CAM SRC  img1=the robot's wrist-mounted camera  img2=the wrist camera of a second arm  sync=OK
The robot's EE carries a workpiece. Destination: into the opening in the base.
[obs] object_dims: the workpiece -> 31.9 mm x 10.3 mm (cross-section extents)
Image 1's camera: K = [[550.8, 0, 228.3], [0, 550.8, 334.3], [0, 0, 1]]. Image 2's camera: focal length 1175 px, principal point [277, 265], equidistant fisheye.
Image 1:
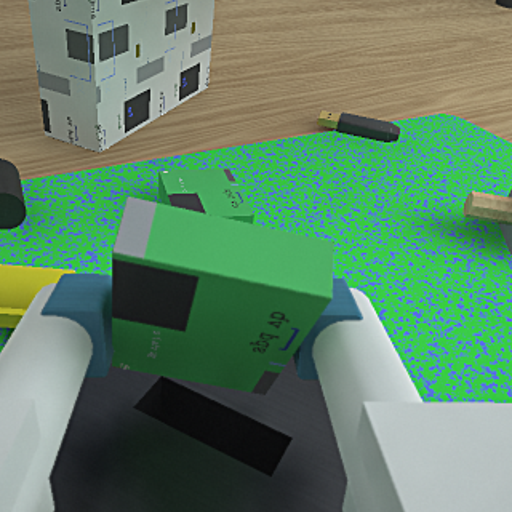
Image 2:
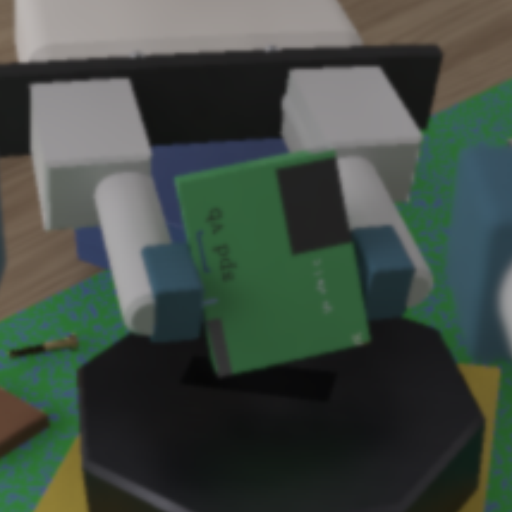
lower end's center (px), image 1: [193, 358]
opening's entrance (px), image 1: [212, 422]
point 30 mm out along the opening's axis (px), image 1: [226, 315]
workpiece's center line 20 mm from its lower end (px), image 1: [207, 313]
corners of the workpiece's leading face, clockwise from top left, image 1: [123, 322], [269, 351], [264, 395], [112, 366]
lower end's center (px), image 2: [290, 354]
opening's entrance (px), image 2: [258, 378]
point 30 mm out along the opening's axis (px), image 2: [255, 257]
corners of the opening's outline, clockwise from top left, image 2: [193, 355], [337, 372], [328, 402], [179, 383]
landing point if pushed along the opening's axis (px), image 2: [291, 395]
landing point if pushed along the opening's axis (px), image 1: [190, 392]

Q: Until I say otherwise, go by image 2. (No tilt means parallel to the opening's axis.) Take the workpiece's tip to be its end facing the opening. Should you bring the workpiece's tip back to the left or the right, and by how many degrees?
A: The left, 10°

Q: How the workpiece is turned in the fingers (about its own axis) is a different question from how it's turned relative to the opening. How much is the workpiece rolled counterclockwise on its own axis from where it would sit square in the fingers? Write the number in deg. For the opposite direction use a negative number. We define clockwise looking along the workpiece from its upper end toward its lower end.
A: -7

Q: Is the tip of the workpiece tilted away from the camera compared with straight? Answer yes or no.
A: no

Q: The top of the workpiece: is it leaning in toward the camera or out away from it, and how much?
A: Out away from the camera, 19 degrees

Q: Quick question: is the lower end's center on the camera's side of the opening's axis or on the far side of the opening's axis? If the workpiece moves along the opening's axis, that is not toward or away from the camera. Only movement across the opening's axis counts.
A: camera's side

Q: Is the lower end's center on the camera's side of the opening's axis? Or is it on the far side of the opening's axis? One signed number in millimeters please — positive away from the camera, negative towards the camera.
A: -6.5

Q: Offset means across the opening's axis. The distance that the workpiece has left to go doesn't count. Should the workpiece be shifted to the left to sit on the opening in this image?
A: Yes

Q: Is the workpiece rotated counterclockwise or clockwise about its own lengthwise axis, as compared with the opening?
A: counterclockwise

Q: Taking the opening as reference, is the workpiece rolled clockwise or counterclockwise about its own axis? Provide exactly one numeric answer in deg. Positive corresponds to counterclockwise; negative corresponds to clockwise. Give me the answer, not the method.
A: 24

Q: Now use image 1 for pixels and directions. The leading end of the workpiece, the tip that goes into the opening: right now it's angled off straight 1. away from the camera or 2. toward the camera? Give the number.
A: 1

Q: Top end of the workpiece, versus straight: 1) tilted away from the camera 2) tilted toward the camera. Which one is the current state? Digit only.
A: 2
